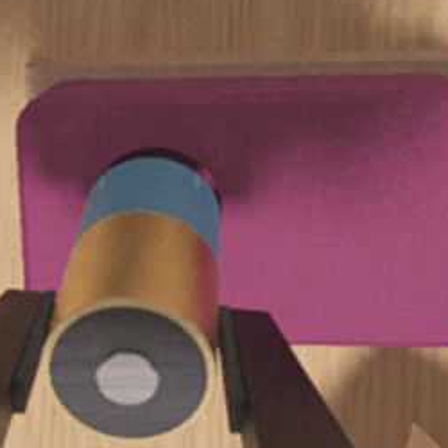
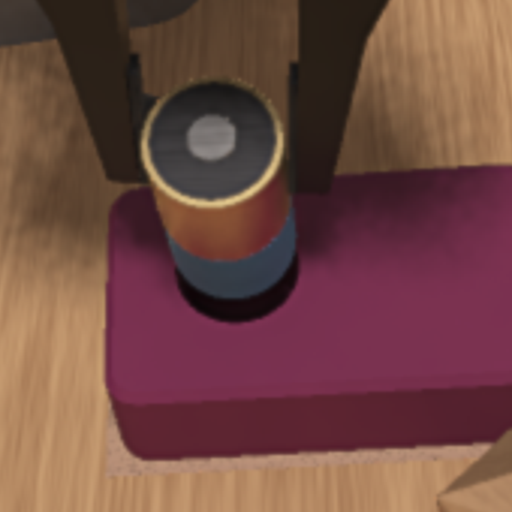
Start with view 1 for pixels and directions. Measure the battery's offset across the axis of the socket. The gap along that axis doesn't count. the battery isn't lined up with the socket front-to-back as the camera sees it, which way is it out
forward, toward the camera
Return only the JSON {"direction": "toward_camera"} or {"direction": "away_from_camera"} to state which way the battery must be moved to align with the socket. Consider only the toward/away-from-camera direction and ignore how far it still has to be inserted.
{"direction": "away_from_camera"}
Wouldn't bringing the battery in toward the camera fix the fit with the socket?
No
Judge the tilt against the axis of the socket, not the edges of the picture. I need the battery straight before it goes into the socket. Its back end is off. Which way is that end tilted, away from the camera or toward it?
Away from the camera.
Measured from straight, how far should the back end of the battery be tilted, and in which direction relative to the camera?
11°, toward the camera
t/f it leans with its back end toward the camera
false
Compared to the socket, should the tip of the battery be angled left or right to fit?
Right.
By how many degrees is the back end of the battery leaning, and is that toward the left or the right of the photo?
3°, toward the right.
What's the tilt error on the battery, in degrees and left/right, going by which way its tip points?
3° left
